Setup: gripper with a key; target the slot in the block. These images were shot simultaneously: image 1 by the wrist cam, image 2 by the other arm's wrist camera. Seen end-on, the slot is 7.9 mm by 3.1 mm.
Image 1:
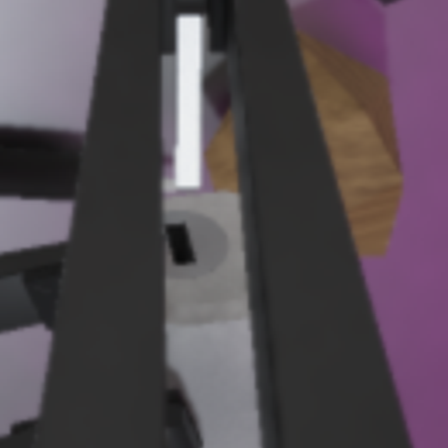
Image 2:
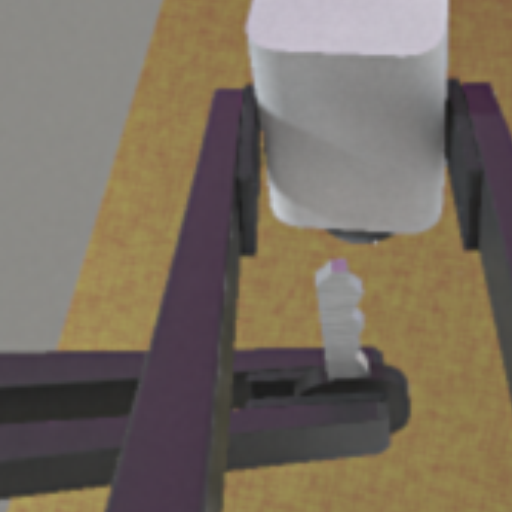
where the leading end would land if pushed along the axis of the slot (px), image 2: (333, 206)
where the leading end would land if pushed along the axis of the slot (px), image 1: (185, 266)
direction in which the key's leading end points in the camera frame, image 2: [-0.08, -0.70, -0.70]
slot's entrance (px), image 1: (180, 244)
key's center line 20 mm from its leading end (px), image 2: (346, 340)
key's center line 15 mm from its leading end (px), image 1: (187, 90)
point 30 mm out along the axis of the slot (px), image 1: (182, 65)
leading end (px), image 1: (186, 184)
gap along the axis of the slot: 14.2 mm
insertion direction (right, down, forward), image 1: [0.01, 0.87, 0.49]
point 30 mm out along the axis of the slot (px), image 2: (370, 326)
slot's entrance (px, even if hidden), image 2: (363, 207)
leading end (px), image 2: (338, 266)
